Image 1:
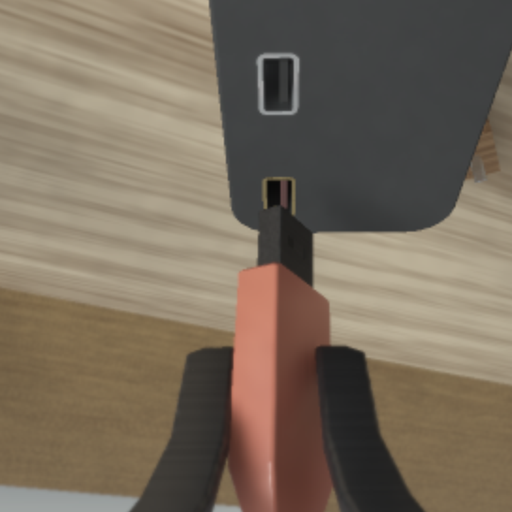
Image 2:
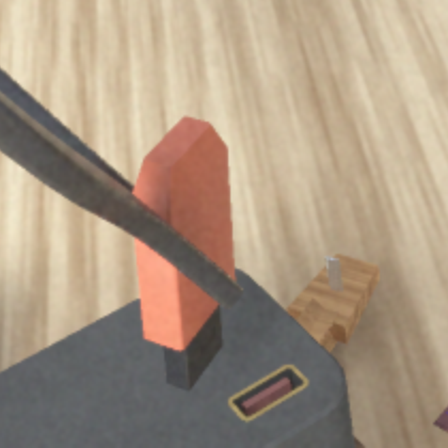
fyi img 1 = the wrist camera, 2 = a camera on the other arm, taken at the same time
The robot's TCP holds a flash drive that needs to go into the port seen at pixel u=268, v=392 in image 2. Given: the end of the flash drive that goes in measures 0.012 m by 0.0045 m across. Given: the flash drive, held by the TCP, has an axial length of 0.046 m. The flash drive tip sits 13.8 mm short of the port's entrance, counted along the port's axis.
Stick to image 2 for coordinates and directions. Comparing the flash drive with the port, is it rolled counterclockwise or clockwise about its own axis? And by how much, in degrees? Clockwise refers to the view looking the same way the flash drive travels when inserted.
Counterclockwise, 29.4°
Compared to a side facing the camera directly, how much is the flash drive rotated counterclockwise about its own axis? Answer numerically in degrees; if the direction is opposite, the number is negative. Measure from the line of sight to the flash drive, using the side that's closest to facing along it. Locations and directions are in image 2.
-32.7
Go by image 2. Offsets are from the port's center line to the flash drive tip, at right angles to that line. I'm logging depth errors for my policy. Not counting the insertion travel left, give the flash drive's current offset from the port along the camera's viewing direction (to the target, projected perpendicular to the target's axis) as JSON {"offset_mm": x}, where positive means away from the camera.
{"offset_mm": -4.0}
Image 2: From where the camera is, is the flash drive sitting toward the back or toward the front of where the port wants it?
front
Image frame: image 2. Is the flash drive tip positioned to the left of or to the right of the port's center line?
Left
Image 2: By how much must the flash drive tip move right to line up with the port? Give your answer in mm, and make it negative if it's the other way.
+11.7
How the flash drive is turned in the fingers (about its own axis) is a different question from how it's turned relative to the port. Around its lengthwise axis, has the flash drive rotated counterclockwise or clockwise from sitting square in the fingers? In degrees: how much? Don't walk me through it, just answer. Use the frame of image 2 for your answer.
Counterclockwise, 29.5°
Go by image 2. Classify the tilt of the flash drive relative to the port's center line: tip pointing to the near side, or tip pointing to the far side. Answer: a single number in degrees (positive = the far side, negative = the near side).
-0.7
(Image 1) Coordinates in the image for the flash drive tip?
(286, 221)
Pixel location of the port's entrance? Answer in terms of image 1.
(279, 197)
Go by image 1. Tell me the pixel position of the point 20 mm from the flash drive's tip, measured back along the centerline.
(285, 332)
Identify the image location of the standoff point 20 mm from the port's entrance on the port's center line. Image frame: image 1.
(280, 286)
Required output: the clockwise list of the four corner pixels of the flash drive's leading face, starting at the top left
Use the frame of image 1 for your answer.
(258, 209), (281, 203), (313, 232), (292, 237)
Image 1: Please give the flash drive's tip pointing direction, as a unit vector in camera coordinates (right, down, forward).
[0.02, -0.82, 0.57]
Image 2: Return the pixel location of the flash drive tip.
(195, 364)
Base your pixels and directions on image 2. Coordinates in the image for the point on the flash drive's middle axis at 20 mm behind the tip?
(188, 273)
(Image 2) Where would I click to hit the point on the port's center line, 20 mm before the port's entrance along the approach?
(254, 308)
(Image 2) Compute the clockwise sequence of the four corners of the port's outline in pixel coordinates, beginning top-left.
(231, 401), (289, 366), (305, 383), (246, 418)
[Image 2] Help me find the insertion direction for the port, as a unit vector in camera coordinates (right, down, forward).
[0.13, 0.87, 0.47]
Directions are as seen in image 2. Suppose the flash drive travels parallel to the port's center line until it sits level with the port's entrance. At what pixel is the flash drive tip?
(206, 422)
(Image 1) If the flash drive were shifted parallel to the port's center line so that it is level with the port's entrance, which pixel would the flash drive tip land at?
(285, 160)
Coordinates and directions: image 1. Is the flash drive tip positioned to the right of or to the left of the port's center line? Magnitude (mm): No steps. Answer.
Right, 1.4 mm
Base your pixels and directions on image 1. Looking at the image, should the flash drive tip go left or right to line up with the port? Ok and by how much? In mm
Left, 1.4 mm
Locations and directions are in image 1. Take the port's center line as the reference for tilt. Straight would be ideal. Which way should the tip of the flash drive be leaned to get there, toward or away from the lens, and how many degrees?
Away from the lens, 4.9°
